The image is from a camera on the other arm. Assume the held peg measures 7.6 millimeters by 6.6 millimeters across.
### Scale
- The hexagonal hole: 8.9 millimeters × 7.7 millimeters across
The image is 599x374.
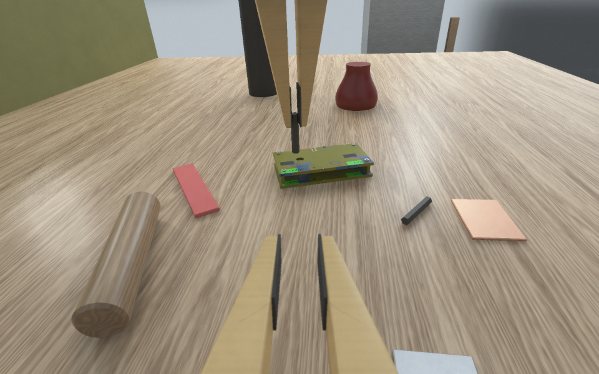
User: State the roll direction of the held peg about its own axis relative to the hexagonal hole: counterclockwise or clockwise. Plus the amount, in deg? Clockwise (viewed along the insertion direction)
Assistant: Can't tell exactly from this view: somewhere between 37° clockwise and 25° counterclockwise. I'd look again from closer, or from another side.
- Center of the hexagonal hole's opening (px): (300, 159)
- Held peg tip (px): (295, 152)
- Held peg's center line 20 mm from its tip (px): (295, 133)
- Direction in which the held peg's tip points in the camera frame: [0.03, 0.83, 0.55]
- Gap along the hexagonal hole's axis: 8.3 mm
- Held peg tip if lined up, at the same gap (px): (299, 151)
